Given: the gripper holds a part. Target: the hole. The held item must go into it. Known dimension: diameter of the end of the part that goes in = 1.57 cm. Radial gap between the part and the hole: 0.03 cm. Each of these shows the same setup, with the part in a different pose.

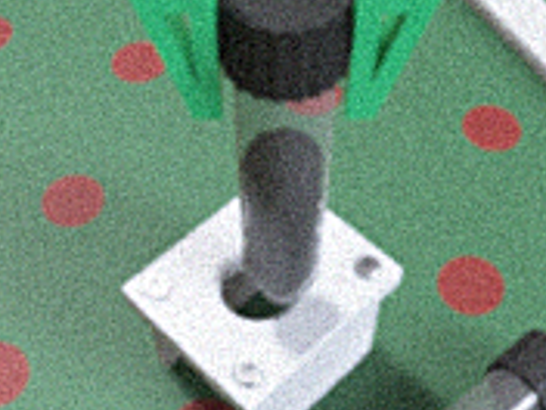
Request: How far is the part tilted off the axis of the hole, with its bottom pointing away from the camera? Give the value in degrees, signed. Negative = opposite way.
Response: 0
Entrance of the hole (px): (256, 284)
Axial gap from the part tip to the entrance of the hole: 0.2 mm

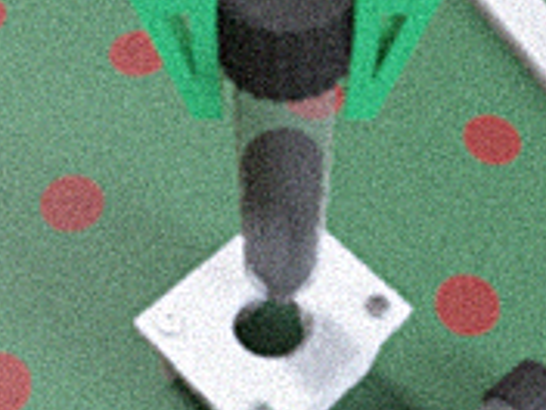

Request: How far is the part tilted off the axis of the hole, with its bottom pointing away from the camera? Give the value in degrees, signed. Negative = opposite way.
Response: -5
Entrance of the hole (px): (269, 321)
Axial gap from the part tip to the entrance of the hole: 6.0 mm

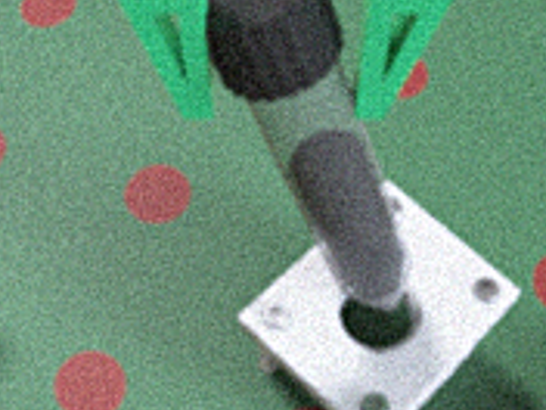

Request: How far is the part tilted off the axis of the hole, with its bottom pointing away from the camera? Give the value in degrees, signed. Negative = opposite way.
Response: -4
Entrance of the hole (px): (377, 310)
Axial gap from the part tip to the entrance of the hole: 2.9 mm
